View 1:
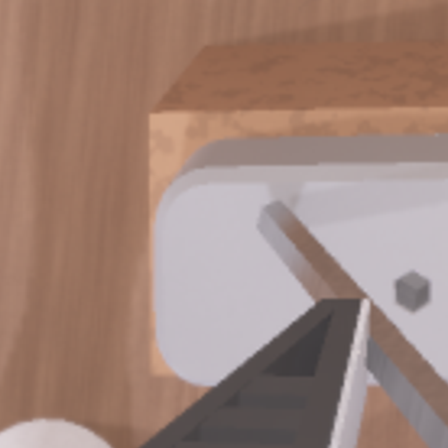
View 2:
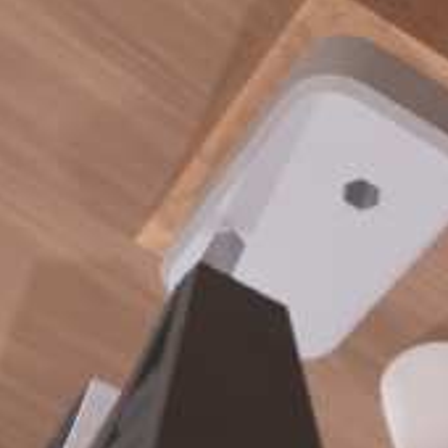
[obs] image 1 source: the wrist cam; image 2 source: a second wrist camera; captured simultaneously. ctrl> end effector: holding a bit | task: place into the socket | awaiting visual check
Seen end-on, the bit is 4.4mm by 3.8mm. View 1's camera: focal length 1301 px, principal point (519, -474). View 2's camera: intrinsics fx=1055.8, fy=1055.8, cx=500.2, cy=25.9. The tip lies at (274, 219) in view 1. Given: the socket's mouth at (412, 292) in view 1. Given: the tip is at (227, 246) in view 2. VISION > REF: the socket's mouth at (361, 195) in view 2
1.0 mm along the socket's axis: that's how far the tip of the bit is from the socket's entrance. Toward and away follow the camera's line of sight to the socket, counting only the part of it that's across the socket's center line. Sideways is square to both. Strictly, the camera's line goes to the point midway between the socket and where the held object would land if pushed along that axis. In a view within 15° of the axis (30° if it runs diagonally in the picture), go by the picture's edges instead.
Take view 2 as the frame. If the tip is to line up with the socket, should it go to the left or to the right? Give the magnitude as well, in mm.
12.6 mm right
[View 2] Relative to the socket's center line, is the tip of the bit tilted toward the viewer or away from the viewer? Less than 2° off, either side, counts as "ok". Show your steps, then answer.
If it were straight, the bit would be seen about 44° from end-on
It's seen about 18° from end-on
Its tail end leans 44 - 18 = 26° toward the viewer, so its tip points away from the viewer
Final answer: Away
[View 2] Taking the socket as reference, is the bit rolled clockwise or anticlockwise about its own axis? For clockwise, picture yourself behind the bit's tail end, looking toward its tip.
Clockwise
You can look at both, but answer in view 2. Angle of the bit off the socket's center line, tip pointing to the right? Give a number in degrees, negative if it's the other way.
0
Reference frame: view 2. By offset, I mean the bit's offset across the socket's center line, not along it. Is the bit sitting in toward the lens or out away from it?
out
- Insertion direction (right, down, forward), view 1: [0.02, 0.08, 1.00]
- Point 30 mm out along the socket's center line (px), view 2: (302, 403)
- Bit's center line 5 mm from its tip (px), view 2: (220, 259)
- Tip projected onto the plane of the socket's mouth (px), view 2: (229, 241)
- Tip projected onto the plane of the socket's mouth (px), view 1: (276, 215)
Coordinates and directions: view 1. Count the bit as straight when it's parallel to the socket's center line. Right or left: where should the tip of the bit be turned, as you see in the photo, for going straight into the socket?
right
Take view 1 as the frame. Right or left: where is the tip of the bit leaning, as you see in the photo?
left
